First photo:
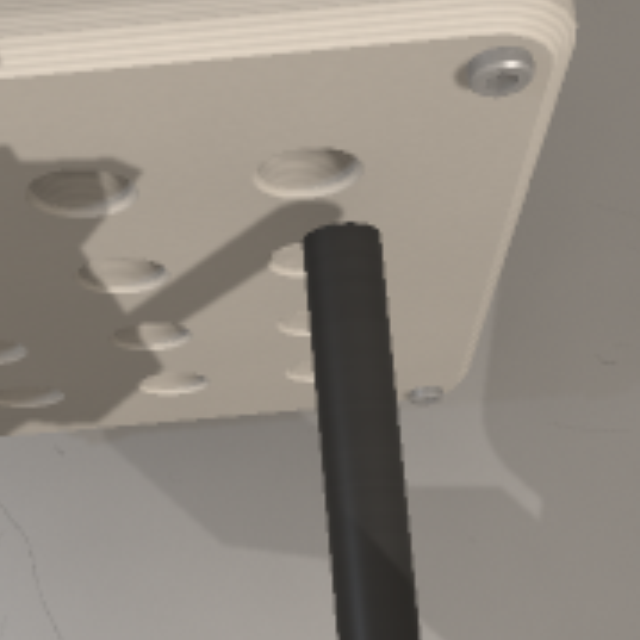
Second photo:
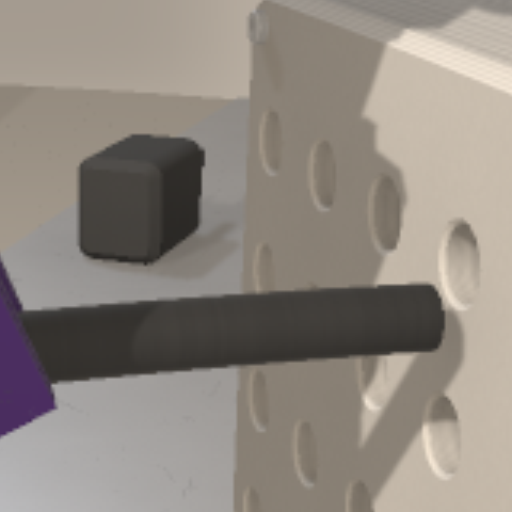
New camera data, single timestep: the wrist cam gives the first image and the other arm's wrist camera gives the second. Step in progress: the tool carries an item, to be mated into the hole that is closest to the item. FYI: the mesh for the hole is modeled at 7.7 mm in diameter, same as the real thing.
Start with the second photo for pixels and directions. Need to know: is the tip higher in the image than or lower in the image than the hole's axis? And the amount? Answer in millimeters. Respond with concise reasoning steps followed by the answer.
Tip at [429, 317], hole at [459, 264]
Gap along the axis ≈ 3.7 mm
Pushed straight in, it lands at [465, 315]
Its miss has a component of 50.8 px toward the bottom of the picture
Scale that way ≈ 10.68 px/mm
Offset = 50.8 / 10.68 = 4.8 mm
Answer: 4.8 mm lower
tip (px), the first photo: [341, 238]
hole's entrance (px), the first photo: [307, 174]
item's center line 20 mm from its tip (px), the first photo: [364, 481]
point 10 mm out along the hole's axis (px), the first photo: [318, 297]
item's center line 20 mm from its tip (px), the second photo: [221, 331]
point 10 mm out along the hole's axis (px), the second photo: [360, 269]
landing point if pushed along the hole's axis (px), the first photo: [337, 194]
